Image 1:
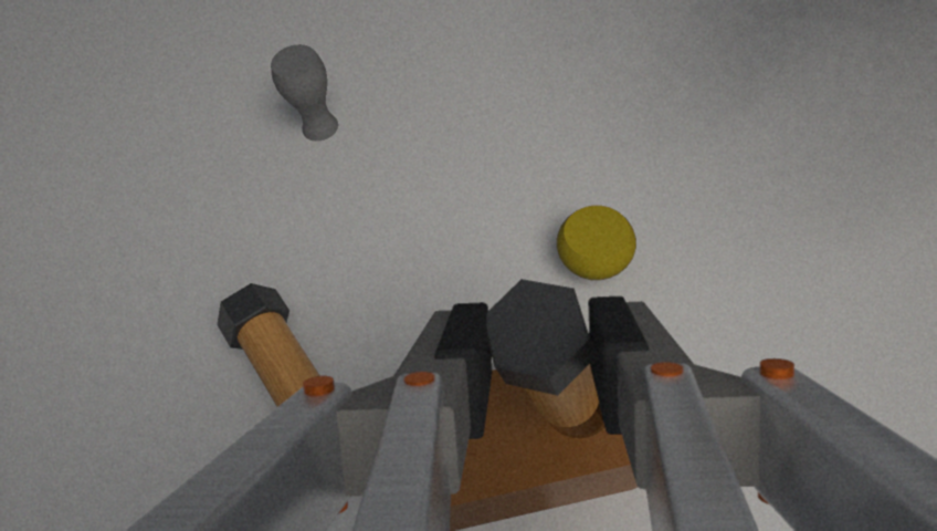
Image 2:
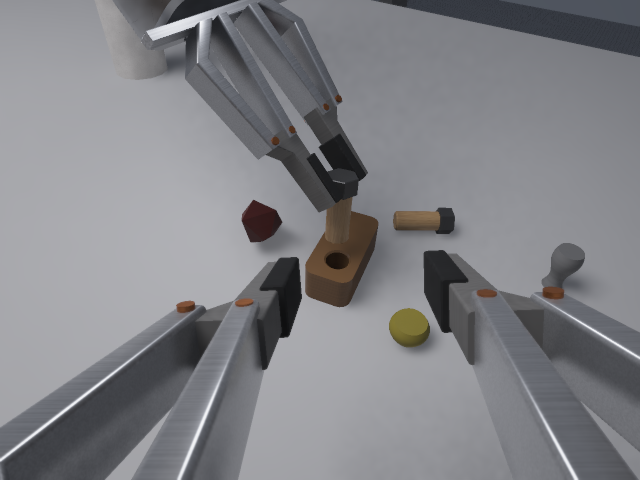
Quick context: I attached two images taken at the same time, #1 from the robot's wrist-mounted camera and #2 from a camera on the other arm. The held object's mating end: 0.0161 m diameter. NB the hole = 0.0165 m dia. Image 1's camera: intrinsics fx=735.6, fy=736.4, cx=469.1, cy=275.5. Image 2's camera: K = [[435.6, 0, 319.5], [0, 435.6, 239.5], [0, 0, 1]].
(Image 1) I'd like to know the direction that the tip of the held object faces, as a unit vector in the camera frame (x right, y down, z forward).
[0.25, 0.44, 0.86]
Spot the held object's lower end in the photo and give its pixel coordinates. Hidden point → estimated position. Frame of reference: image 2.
(336, 238)
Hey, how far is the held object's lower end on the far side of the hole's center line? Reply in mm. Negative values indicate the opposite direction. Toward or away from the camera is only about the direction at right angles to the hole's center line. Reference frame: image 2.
4.7
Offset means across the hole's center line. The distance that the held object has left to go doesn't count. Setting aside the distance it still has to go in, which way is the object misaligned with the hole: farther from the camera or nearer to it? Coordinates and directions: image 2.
Farther
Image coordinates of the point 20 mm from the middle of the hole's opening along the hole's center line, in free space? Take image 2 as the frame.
(339, 238)
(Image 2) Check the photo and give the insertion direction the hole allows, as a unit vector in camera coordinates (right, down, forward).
[-0.03, 0.73, 0.69]
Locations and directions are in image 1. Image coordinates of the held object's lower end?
(567, 396)
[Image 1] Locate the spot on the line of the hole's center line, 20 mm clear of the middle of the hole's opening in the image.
(579, 374)
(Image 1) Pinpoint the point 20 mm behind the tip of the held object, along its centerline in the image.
(555, 371)
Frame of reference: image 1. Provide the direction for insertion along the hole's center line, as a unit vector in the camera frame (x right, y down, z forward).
[0.10, 0.52, 0.85]
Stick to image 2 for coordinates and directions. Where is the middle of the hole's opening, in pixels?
(337, 259)
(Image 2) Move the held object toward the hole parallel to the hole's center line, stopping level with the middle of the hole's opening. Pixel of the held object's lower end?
(335, 254)
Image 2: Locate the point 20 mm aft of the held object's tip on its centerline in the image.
(338, 213)
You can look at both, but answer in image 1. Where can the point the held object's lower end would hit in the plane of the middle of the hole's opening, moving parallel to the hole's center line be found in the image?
(567, 418)
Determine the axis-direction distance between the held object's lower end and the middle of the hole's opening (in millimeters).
15.6 mm
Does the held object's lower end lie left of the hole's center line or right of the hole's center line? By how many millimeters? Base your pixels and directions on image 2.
Left, 1.9 mm
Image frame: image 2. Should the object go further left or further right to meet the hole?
right
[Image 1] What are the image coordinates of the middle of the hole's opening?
(577, 404)
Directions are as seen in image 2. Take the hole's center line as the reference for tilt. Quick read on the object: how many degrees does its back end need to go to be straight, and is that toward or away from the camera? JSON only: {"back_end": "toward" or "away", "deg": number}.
{"back_end": "toward", "deg": 10}
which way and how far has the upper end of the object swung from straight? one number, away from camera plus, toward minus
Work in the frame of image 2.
+10°
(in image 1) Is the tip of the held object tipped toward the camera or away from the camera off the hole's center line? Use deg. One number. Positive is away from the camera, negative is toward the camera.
5
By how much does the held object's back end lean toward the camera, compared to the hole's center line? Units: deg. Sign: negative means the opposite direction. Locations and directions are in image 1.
5
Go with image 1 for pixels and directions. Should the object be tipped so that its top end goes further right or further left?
right
